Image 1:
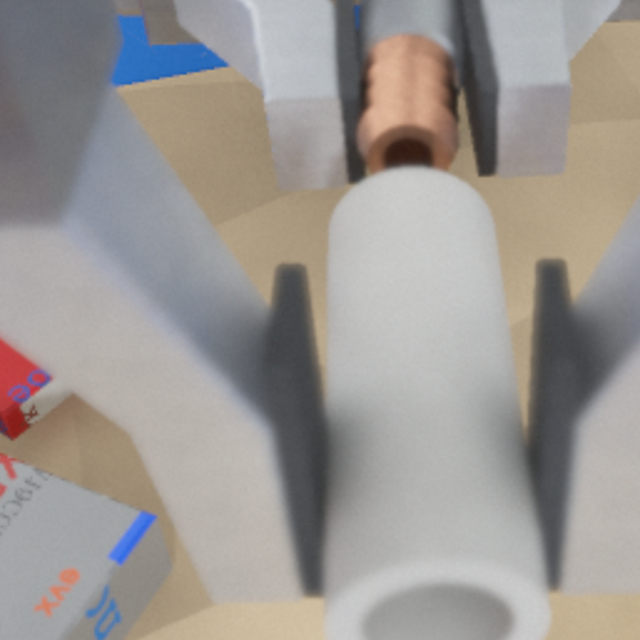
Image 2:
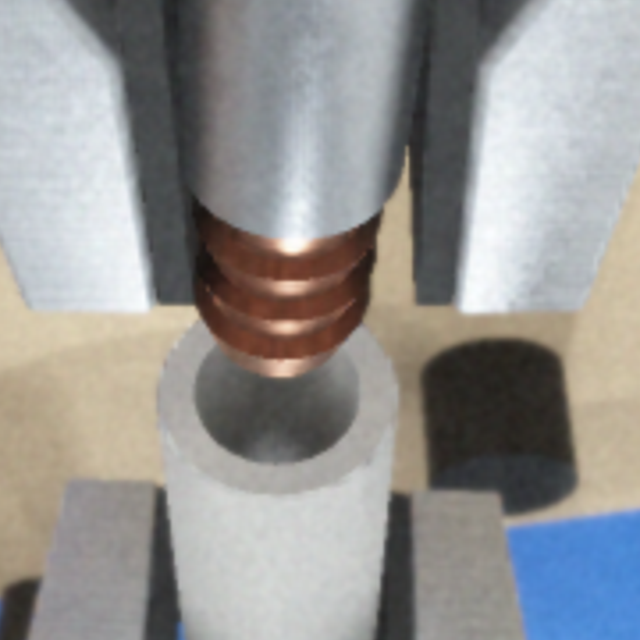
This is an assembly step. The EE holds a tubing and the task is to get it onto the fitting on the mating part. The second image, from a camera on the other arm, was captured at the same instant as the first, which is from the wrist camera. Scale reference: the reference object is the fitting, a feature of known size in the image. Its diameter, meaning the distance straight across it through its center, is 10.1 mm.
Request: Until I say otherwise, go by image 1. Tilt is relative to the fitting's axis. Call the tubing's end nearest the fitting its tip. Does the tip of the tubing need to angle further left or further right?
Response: Further right
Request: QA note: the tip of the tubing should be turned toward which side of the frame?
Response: Right
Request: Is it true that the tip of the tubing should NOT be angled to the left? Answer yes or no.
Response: yes
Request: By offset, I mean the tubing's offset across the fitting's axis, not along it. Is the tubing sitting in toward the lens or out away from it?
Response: out
